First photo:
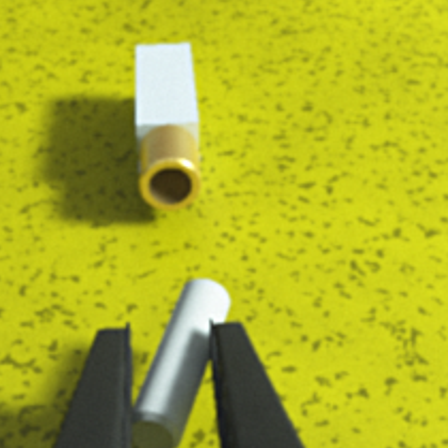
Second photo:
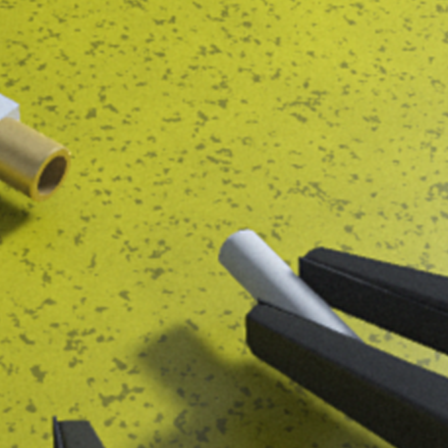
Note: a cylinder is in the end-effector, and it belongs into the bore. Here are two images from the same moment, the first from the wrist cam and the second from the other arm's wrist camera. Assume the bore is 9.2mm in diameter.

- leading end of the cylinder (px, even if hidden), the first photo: (206, 295)
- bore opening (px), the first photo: (170, 186)
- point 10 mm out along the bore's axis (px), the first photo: (171, 213)
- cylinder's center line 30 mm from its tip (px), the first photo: (156, 424)
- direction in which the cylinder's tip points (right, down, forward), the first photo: [0.27, -0.47, 0.84]
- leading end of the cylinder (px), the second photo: (233, 244)
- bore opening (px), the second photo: (52, 175)
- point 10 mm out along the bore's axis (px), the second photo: (90, 197)
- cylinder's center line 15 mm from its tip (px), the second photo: (286, 298)
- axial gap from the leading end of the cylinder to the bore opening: 40.0 mm
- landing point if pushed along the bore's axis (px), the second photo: (68, 152)
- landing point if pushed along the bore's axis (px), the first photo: (194, 173)
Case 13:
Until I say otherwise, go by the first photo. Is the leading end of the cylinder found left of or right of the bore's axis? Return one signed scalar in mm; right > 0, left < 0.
5.2
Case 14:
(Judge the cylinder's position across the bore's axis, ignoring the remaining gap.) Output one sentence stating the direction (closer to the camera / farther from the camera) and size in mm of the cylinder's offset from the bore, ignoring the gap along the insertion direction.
The cylinder is 2.6 mm closer to the camera.
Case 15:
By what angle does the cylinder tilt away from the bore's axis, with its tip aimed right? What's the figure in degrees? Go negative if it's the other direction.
18
